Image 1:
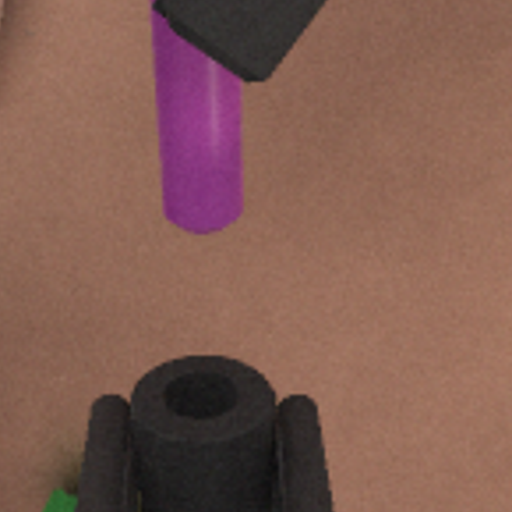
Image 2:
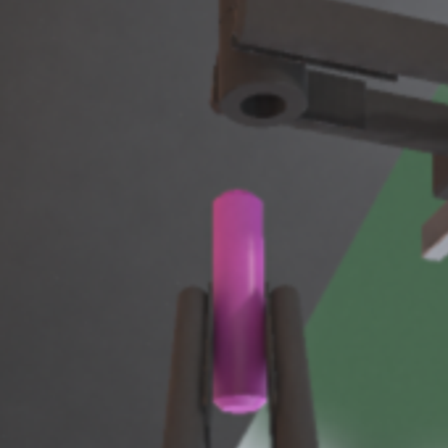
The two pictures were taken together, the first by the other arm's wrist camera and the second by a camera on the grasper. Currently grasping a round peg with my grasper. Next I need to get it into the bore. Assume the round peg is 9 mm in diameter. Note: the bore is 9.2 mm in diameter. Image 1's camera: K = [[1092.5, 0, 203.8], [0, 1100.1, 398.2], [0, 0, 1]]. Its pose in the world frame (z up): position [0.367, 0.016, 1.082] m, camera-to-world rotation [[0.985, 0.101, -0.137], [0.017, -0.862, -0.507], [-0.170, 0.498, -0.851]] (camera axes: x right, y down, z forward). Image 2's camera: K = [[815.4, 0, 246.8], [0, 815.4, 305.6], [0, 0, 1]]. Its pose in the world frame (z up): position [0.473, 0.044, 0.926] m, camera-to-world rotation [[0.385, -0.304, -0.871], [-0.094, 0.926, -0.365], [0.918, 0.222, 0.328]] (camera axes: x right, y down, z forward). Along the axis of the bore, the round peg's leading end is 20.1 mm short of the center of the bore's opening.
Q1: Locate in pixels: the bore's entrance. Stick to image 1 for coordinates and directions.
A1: (201, 394)
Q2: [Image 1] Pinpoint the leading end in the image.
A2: (203, 220)
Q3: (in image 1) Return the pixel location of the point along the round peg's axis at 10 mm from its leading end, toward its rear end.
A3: (200, 136)
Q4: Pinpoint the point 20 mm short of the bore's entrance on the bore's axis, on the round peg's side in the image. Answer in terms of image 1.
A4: (194, 246)
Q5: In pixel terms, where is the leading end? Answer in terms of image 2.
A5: (237, 197)
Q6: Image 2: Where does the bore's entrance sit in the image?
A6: (263, 106)
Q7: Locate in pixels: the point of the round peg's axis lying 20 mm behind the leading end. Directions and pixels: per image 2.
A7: (238, 301)
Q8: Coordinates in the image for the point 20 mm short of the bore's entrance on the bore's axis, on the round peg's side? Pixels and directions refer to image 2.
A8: (265, 201)
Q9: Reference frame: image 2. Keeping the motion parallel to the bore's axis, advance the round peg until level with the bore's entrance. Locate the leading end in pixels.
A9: (236, 100)
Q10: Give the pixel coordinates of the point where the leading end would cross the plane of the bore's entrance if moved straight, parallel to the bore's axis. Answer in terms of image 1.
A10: (209, 366)
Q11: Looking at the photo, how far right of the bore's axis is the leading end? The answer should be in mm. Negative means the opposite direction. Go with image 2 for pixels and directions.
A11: -5.2
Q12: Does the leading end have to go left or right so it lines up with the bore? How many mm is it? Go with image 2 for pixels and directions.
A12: 5.2 mm right
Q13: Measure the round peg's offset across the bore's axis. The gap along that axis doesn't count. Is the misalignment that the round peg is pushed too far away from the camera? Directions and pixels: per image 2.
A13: No
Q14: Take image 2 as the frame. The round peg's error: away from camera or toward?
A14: Toward the camera.
